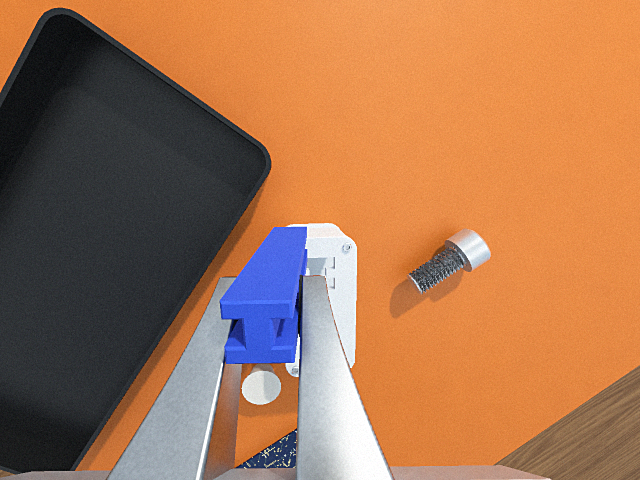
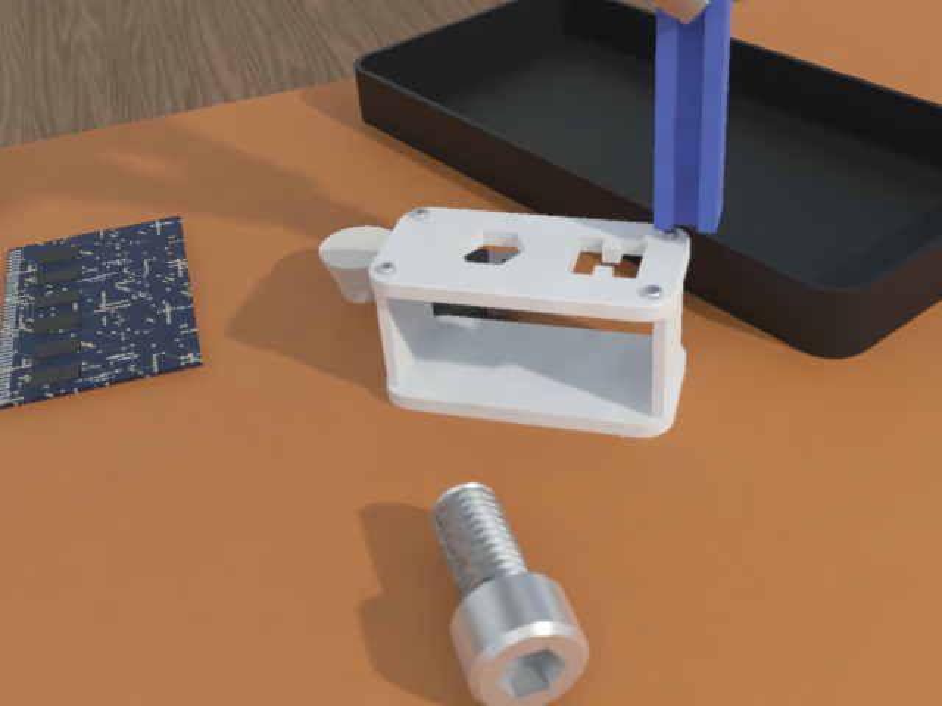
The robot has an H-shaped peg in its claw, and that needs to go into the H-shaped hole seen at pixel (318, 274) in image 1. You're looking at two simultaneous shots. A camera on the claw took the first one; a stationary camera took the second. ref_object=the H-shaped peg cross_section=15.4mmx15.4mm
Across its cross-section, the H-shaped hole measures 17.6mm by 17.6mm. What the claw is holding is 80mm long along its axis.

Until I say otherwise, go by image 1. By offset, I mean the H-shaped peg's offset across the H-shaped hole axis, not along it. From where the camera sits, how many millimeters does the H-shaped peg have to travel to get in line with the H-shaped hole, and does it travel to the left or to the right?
8 mm, to the right
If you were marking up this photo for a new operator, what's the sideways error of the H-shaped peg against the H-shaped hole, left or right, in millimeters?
Left, 8 mm
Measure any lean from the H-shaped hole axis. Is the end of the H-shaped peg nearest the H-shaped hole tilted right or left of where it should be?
right
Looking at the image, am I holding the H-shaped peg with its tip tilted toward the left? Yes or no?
No
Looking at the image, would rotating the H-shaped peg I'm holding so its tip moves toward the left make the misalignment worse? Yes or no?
No
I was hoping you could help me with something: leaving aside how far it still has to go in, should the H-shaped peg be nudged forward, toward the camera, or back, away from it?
back
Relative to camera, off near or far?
Near
